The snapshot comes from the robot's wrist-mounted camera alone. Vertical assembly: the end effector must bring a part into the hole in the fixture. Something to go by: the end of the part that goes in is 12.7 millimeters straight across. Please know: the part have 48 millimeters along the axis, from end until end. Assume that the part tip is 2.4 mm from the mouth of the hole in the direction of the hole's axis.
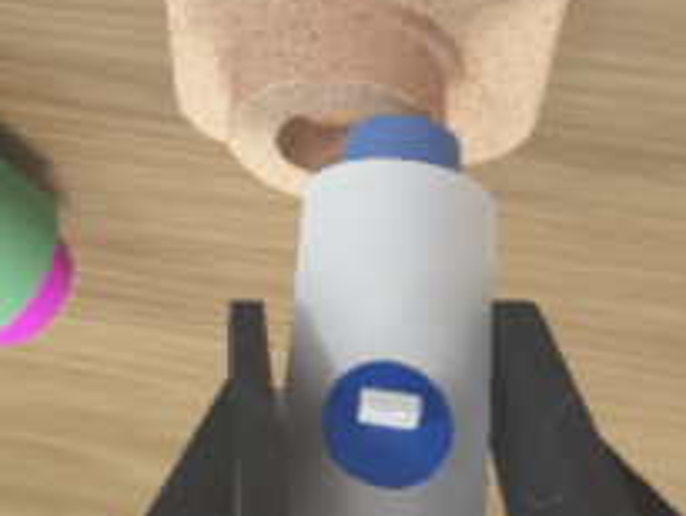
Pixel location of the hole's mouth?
(334, 145)
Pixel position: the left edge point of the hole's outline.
(274, 141)
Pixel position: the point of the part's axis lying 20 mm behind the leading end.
(391, 314)
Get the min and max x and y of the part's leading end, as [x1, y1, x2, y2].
[348, 114, 459, 166]
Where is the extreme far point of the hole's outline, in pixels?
(334, 178)
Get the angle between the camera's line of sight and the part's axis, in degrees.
62
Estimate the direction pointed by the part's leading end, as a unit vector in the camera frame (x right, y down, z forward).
[0.18, -0.84, 0.51]
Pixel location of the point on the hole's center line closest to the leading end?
(333, 162)
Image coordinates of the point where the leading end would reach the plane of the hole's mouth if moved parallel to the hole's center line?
(404, 123)
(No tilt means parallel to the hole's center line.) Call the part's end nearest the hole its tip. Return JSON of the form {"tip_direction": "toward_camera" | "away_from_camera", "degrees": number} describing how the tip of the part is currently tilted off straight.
{"tip_direction": "toward_camera", "degrees": 7}
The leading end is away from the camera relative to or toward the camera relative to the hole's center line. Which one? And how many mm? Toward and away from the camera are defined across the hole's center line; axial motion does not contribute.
5.1 mm toward
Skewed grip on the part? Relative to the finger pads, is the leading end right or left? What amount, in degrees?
9° right
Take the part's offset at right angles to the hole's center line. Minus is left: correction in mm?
-7.6 mm
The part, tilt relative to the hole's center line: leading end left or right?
Right
